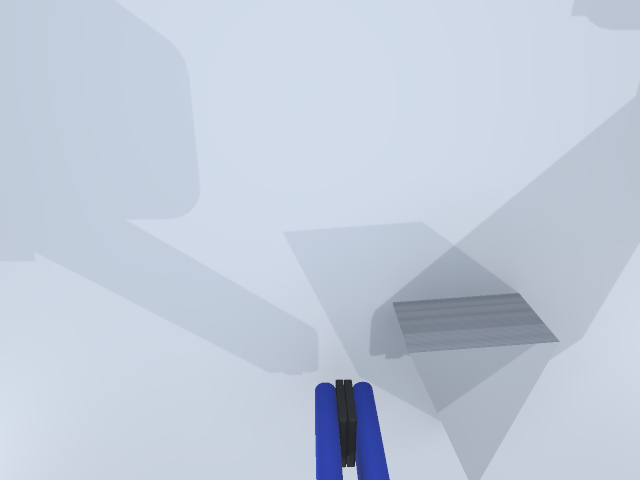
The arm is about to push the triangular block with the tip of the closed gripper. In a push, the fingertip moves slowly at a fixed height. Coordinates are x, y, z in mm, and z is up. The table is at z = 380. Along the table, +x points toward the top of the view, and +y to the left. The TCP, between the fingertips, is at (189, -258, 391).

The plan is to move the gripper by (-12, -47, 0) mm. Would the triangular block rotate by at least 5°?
Yes
